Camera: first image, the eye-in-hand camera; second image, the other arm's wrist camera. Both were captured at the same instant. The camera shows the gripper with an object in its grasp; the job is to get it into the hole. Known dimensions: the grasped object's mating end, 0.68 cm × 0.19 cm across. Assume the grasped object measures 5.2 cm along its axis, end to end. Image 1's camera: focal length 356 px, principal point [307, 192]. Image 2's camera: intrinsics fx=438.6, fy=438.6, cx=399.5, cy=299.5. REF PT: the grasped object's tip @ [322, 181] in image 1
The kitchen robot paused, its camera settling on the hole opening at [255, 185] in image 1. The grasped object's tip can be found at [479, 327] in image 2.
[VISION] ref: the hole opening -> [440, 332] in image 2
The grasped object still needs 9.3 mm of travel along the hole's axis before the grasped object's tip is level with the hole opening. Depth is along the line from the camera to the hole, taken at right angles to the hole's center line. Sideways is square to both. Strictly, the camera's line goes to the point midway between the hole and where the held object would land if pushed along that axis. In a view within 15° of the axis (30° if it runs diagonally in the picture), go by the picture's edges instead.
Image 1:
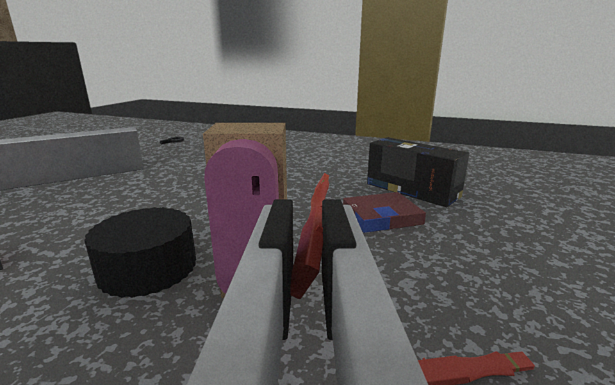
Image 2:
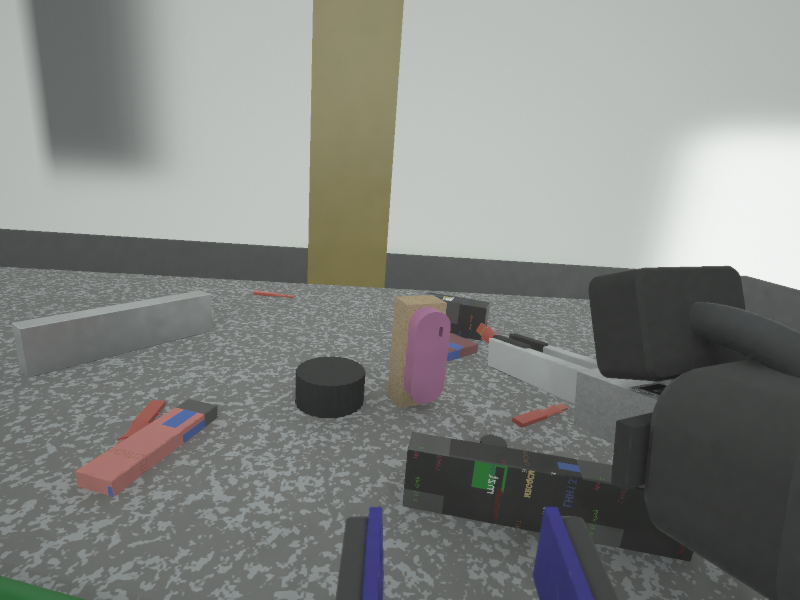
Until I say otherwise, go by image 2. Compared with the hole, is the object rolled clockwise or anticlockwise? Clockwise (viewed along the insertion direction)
Clockwise

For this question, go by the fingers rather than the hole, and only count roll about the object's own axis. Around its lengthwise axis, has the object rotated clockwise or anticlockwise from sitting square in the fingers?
Clockwise

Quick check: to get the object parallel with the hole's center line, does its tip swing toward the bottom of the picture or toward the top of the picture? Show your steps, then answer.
Tip at [479, 327]
10 mm back along its center line: [486, 333]
If it were straight, that would be at [488, 332]
The difference has a component of 1.9 px toward the bottom of the picture
At about 1.52 px/mm, that's 1.9 / 1.52 = 1.2 mm
Its back end leans asin(1.2 / 10) = 7° that way, so its tip points toward the top of the picture
Final answer: Down

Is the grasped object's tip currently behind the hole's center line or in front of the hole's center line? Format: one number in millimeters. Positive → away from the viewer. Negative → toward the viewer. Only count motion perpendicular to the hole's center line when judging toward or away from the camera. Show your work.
Image 2: tip at [479, 327], hole at [440, 332]
Image 1: tip at [322, 181], hole at [255, 185]
Let g be the gap along the axis, d the offset away from image 2's camera, and s the offset downward in image 2
s ≈ -16.9 mm
In image 2 it looks 19.5 mm out along the axis: 0.6 g + 0.8 d + 0.04 s = 19.5
In image 1 it looks 20.6 mm across the axis (right is positive): 0.99 d - 0.16 s = 20.6
Solving: g = 9.5 mm, d = 18.1 mm
Final answer: 18.1

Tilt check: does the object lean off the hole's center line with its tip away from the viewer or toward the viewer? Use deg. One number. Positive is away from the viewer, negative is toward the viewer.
4
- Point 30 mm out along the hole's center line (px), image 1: [242, 222]
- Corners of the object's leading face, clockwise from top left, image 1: [324, 172], [329, 175], [319, 190], [315, 188]
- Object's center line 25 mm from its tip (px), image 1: [315, 218]
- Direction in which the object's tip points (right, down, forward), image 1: [0.12, -0.44, 0.89]
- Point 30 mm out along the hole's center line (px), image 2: [464, 348]
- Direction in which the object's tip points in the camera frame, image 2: [-0.30, -0.35, 0.89]
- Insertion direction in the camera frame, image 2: [-0.41, -0.28, 0.87]
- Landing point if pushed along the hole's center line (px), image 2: [471, 322]
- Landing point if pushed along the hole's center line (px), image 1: [321, 172]
